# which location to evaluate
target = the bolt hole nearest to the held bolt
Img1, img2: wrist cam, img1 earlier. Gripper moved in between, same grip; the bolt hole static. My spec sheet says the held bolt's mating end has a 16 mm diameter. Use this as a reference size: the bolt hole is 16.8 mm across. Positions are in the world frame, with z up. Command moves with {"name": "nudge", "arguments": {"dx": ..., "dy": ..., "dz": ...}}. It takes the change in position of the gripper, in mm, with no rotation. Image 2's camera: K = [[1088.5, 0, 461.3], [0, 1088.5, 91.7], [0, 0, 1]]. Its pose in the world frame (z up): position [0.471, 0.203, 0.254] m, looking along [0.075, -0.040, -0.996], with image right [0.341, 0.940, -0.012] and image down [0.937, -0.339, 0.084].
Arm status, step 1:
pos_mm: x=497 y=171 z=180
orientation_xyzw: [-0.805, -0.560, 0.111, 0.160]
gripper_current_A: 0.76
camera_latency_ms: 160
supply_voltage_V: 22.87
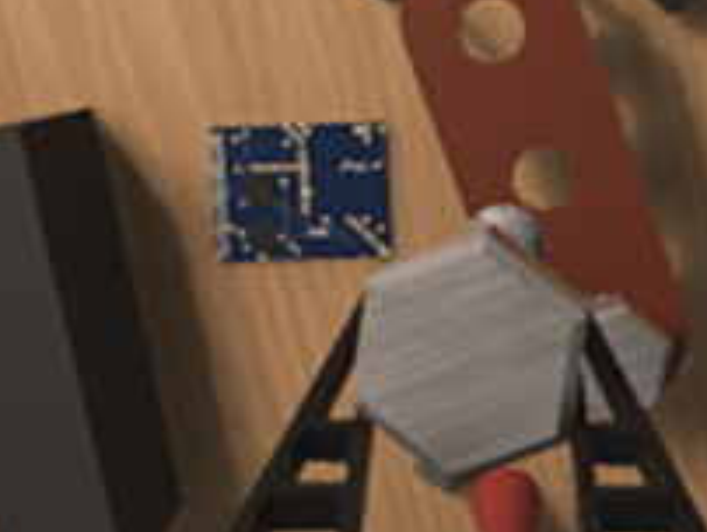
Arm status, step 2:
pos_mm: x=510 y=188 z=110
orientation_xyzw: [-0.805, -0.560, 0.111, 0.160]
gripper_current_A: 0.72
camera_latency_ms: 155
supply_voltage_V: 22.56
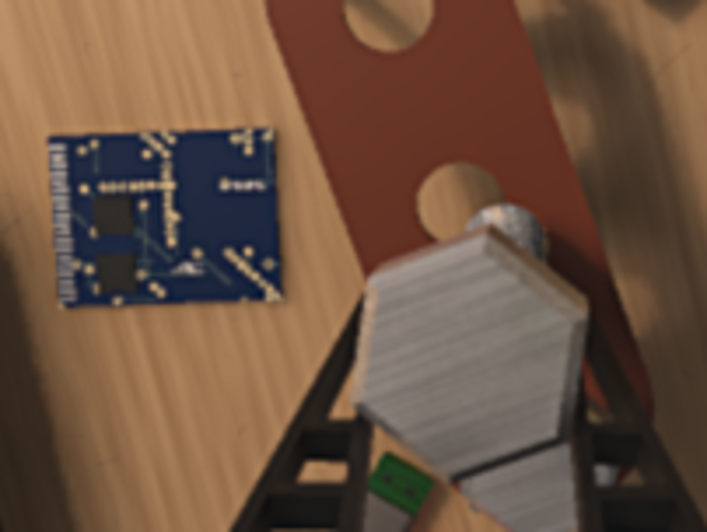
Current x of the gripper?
510 mm
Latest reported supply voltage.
22.56 V
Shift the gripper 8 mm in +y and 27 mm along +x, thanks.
{"name": "nudge", "arguments": {"dx": 27, "dy": 8, "dz": 0}}
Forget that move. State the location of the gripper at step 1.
x=497 y=171 z=180
